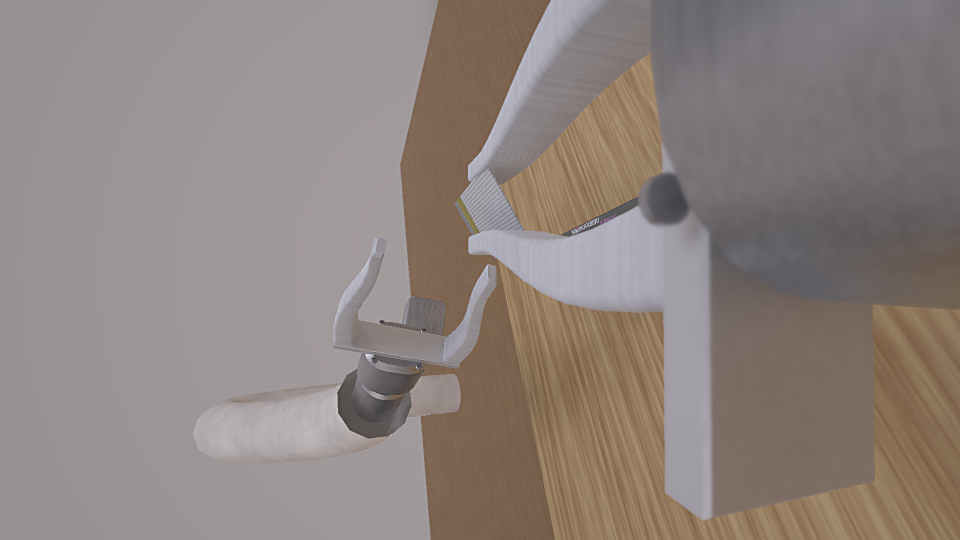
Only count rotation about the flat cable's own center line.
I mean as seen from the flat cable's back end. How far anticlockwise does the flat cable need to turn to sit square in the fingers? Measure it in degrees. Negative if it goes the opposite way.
-29

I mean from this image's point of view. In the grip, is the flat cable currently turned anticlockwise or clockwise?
anticlockwise

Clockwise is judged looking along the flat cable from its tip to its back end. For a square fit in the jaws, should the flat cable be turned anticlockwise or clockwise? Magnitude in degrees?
29° anticlockwise

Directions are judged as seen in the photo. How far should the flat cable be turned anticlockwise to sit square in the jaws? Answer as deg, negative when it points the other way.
-29
